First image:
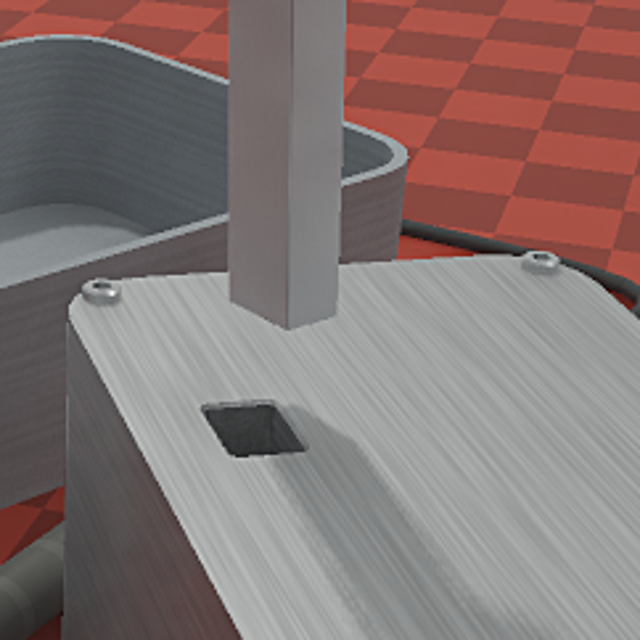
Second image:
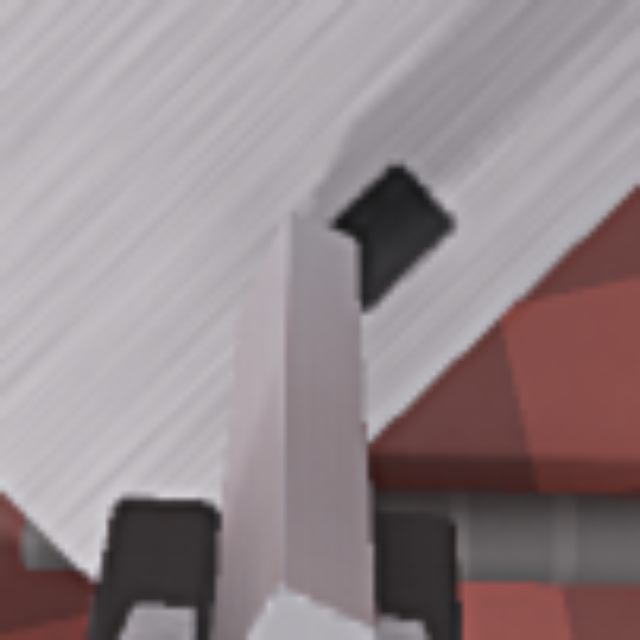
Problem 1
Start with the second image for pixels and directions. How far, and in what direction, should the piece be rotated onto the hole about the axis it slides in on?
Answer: 19 degrees clockwise

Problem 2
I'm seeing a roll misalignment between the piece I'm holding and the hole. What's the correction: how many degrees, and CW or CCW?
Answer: 19° CW

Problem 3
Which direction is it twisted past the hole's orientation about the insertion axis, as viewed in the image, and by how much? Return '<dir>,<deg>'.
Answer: counterclockwise,19

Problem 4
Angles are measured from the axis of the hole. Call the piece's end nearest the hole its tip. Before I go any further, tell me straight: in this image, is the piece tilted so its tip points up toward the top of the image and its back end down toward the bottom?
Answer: Yes

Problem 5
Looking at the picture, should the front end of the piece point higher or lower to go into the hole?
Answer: lower

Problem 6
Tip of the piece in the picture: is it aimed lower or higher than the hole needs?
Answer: higher

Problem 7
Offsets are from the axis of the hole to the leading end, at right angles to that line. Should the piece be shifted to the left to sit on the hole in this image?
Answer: No

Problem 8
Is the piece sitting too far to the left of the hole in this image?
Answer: Yes

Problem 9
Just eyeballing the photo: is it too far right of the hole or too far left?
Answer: It's too far left.

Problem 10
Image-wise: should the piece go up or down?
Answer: Up

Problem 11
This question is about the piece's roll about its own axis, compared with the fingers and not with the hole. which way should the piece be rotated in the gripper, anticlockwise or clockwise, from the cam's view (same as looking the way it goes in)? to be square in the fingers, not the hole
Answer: anticlockwise

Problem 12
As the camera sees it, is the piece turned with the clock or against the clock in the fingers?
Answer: with
